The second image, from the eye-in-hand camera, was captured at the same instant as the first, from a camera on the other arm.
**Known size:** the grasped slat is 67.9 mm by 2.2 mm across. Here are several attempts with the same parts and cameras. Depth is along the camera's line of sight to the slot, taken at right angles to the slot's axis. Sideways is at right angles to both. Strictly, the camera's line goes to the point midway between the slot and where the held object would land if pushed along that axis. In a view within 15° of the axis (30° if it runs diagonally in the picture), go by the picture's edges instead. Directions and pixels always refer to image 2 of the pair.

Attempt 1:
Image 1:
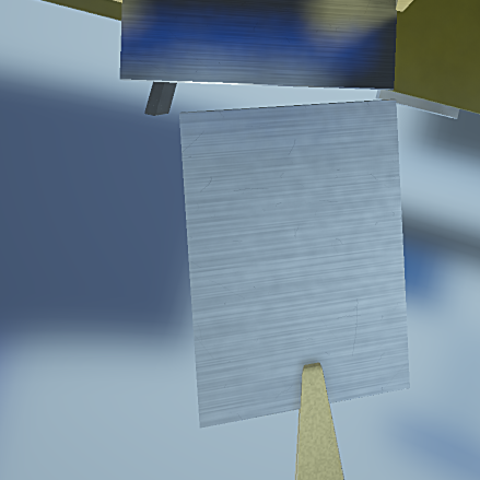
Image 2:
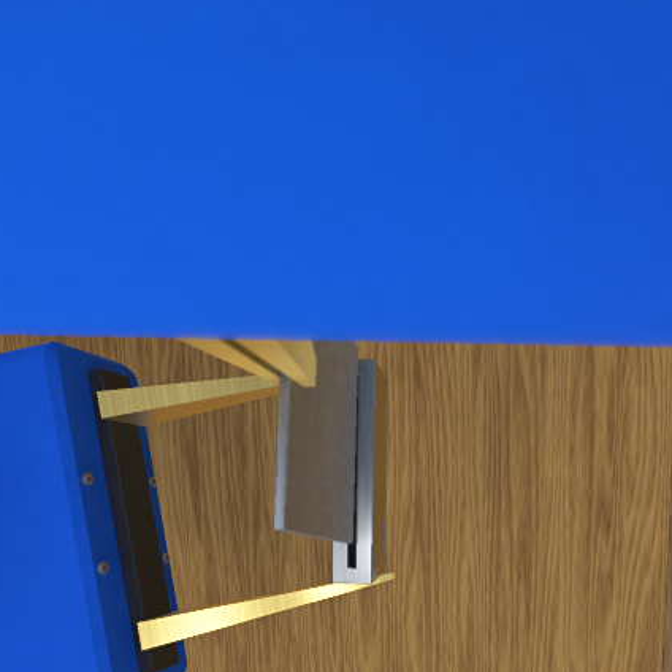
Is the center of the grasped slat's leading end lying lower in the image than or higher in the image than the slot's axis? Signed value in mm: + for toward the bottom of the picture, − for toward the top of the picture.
-8.6
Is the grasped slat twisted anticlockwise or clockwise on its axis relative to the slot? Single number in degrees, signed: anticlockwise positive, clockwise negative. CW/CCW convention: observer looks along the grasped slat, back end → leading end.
0
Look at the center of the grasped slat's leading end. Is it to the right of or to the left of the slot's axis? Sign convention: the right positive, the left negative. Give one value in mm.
0.7
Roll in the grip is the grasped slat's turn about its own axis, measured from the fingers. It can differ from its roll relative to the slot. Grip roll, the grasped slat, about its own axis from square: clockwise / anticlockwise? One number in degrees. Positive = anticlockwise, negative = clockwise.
0
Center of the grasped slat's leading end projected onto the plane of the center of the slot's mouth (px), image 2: (355, 446)
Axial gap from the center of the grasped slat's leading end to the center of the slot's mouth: 6.1 mm

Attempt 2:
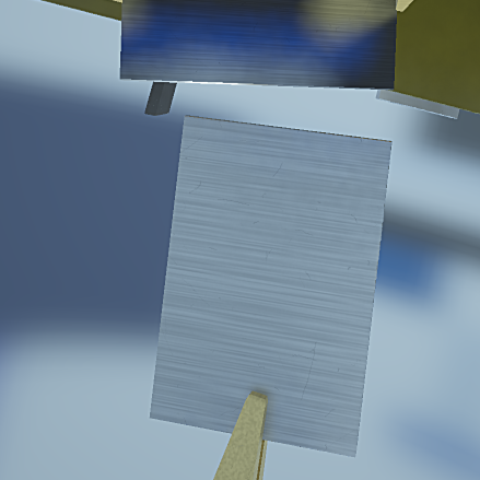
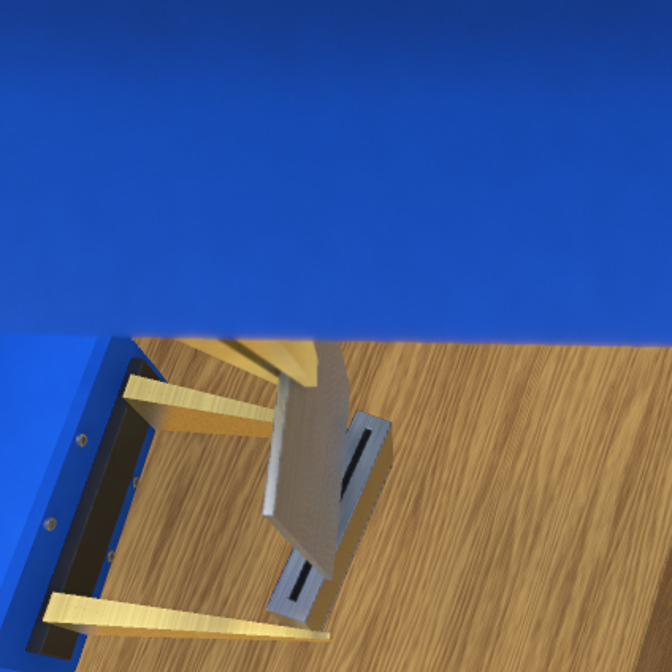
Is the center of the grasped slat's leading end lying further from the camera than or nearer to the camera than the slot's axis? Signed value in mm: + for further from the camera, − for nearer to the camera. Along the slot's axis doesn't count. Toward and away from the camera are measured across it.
5.2
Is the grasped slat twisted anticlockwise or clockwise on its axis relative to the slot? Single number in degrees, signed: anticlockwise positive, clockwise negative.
17
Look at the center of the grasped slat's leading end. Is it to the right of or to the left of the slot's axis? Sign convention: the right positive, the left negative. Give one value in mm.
4.8
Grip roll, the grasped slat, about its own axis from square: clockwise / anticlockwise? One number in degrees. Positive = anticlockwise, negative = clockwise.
-2
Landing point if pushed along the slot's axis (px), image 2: (341, 493)
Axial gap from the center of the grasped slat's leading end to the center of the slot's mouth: 13.4 mm

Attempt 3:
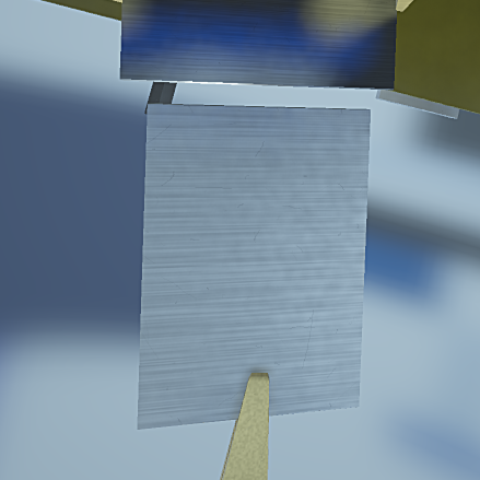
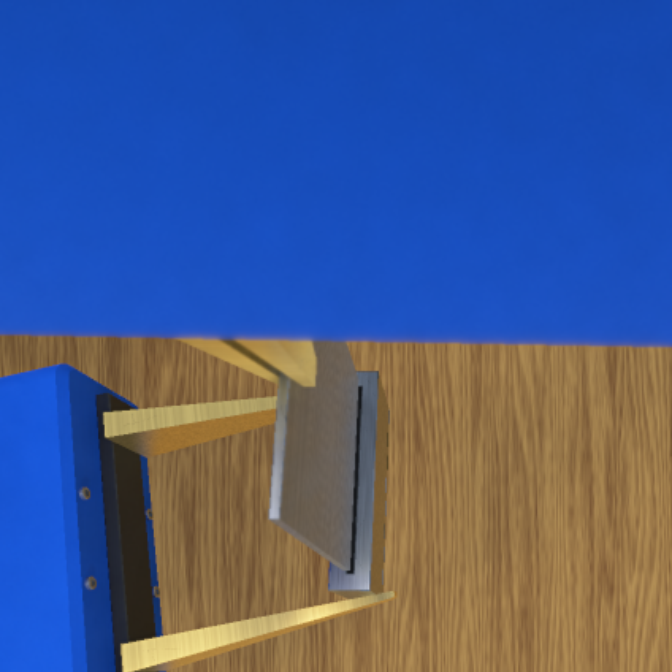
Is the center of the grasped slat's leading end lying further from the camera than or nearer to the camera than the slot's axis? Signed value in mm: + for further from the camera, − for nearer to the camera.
0.0
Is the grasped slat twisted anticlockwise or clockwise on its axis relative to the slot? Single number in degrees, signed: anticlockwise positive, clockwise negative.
0
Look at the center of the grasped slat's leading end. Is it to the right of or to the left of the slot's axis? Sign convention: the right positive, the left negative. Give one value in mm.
0.0
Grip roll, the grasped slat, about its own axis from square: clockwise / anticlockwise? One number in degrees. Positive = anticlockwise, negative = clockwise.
0
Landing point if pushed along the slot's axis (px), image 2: (354, 476)
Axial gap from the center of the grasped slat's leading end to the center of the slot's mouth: 6.7 mm

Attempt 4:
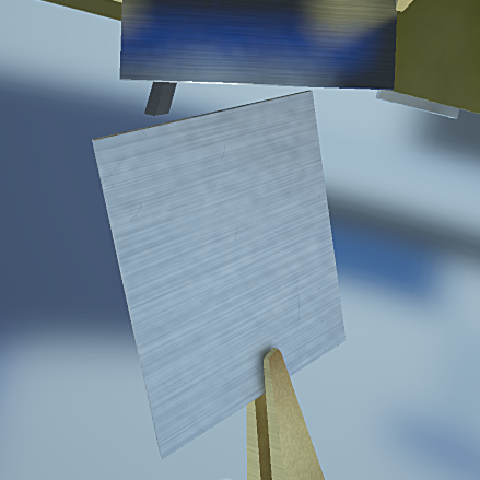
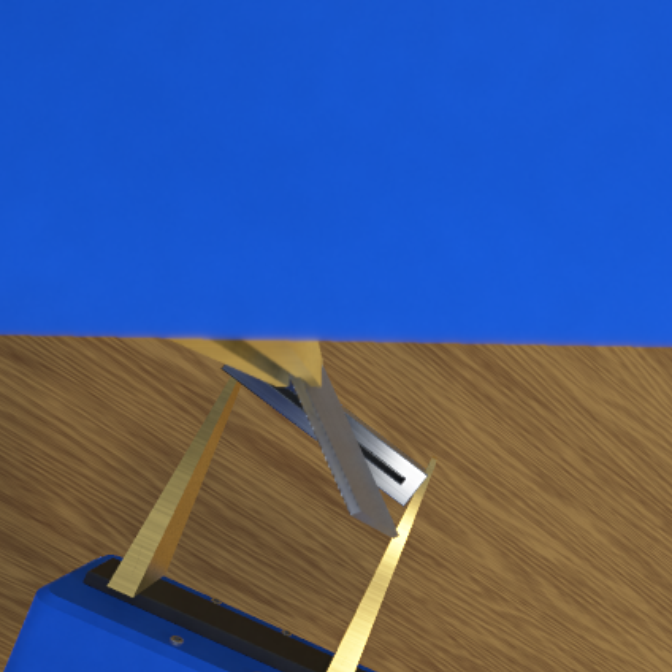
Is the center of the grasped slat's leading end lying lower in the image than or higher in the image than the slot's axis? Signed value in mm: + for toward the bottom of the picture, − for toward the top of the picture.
8.7
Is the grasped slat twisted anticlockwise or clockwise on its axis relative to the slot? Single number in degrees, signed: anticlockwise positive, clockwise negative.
-28
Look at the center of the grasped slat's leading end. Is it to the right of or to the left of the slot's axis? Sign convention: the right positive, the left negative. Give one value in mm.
11.3
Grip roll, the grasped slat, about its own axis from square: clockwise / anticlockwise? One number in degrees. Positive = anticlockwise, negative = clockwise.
25
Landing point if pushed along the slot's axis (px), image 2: (358, 447)
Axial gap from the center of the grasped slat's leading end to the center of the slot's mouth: 8.5 mm

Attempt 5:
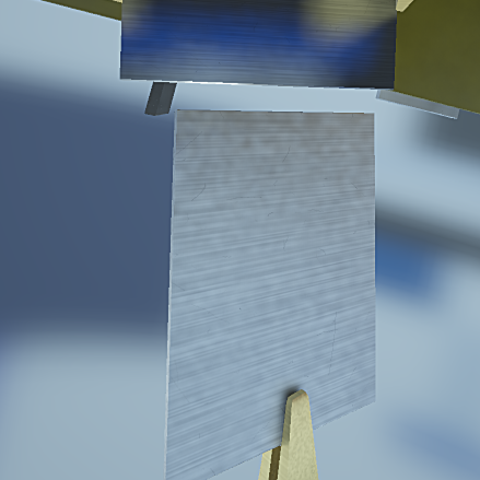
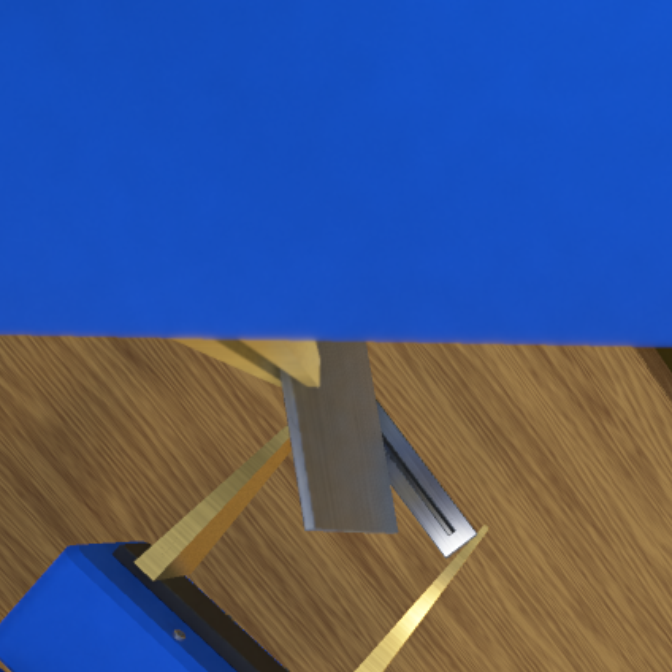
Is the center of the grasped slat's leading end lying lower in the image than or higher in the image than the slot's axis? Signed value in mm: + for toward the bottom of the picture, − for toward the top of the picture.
-5.5
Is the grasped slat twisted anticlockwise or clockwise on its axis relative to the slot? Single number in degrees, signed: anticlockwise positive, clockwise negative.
-27
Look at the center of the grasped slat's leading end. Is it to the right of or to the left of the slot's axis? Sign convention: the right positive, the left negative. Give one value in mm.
-4.8
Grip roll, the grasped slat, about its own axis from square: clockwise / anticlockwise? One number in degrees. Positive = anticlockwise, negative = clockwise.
11
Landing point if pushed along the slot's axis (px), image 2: (381, 441)
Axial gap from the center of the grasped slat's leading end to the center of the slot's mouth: 8.1 mm

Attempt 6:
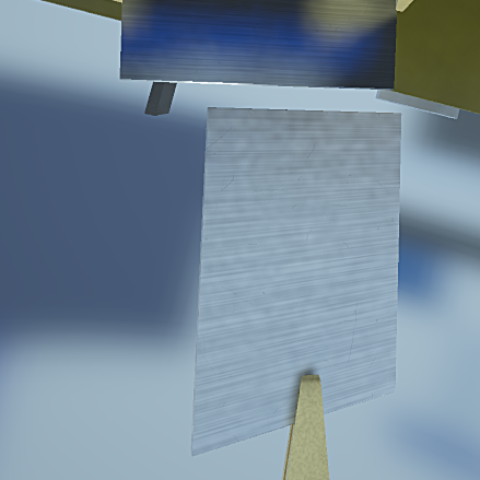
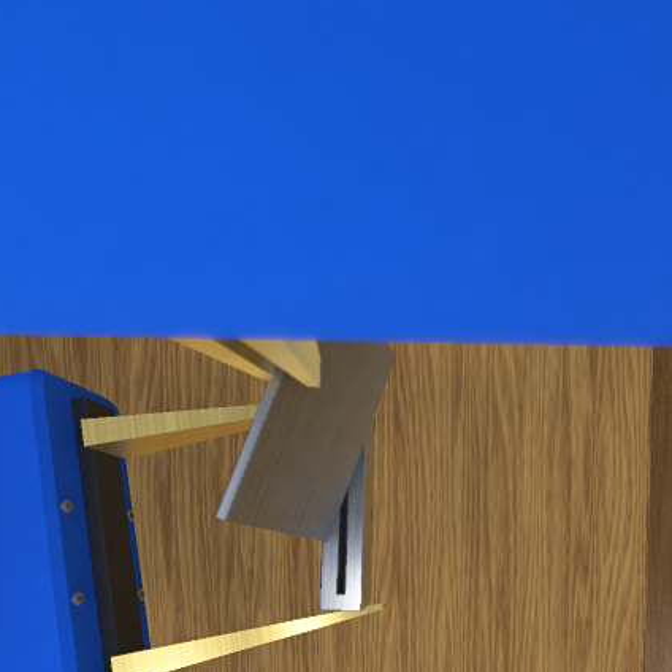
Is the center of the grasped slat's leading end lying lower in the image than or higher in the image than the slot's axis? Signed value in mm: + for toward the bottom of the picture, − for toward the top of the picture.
-15.9
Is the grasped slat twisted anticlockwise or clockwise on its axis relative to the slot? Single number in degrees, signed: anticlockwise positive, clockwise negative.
-18
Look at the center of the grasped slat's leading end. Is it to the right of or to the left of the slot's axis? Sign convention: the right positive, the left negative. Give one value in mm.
5.6
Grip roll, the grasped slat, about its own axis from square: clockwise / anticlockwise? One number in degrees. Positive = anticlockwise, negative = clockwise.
-18
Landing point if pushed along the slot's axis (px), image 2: (360, 452)
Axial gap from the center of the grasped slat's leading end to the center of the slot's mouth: 7.9 mm
